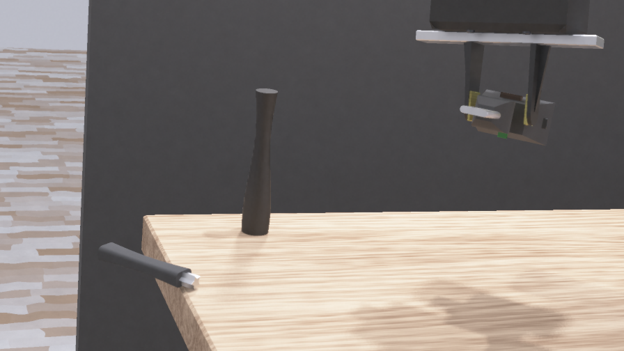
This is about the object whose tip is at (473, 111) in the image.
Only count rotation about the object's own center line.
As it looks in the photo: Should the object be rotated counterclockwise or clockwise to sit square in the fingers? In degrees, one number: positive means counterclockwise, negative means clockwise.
+8
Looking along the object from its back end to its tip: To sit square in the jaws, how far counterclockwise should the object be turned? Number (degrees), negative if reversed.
-8
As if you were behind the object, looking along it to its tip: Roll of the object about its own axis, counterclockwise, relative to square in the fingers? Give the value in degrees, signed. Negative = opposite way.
+8
